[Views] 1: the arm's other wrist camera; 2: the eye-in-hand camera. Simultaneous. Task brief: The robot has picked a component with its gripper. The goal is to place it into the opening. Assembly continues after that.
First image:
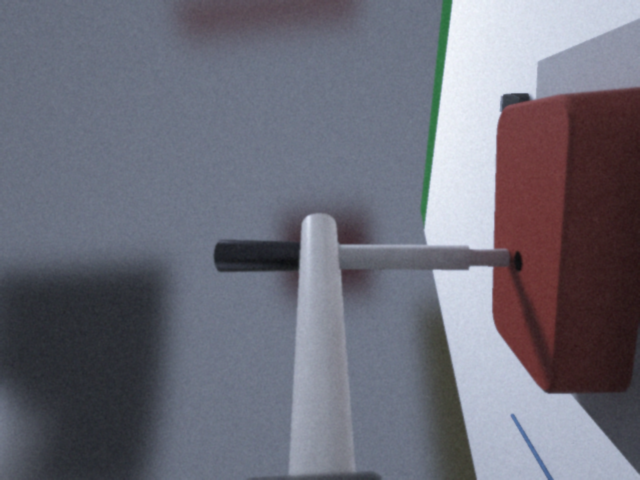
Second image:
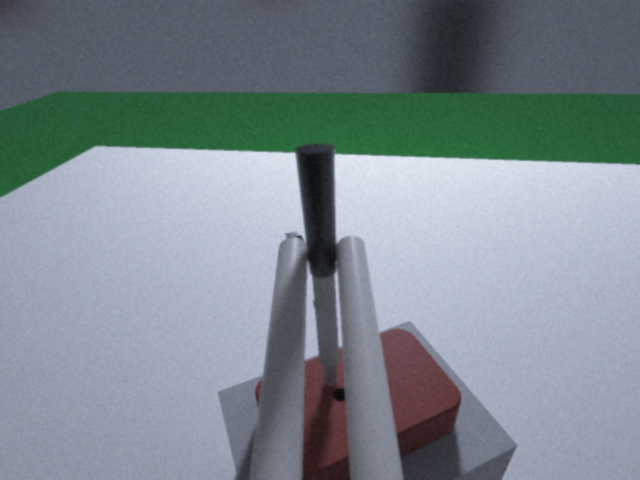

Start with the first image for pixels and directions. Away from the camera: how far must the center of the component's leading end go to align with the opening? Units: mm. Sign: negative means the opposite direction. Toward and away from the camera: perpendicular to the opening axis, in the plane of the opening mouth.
-6
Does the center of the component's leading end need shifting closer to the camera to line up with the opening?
yes
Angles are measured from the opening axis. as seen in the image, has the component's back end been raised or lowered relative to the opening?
it's been raised.
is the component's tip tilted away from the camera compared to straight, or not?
no
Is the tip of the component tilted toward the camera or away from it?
toward
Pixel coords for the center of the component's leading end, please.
[507, 258]
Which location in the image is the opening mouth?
[518, 261]
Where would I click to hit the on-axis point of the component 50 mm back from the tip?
[334, 256]
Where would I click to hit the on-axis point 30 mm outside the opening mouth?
[404, 267]
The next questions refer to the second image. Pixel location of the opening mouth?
[340, 394]
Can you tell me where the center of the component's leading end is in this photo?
[330, 381]
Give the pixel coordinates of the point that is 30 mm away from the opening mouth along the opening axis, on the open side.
[339, 338]
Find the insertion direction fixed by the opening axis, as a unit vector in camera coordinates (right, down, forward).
[0.04, 0.83, 0.56]
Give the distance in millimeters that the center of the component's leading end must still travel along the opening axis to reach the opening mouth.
0 mm
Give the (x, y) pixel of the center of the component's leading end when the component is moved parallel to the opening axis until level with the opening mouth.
[330, 381]
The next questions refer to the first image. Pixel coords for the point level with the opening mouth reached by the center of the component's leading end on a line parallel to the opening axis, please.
[508, 258]
